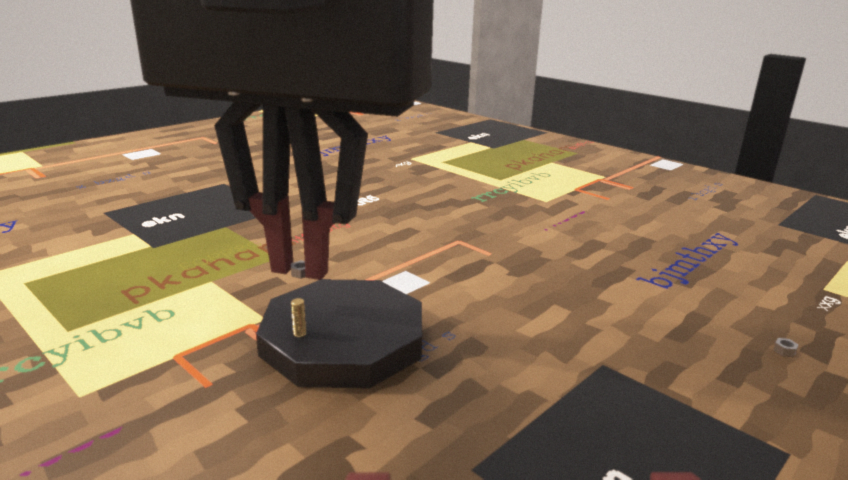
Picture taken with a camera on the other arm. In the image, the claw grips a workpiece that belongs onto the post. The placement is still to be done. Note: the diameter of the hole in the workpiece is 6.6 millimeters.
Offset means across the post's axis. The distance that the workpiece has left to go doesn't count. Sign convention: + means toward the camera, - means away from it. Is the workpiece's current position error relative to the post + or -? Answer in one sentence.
The error is -.

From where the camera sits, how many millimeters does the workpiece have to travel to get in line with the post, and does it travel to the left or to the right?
2.6 mm, to the left

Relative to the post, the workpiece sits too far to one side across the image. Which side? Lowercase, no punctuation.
right
